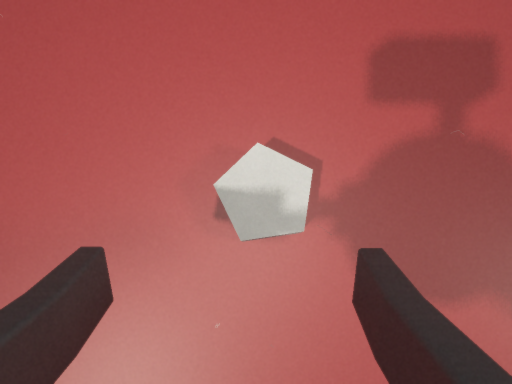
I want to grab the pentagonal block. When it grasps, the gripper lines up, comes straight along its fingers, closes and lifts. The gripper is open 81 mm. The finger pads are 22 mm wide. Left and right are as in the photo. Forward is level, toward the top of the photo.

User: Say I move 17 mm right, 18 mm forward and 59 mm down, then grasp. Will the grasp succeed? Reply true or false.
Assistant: false
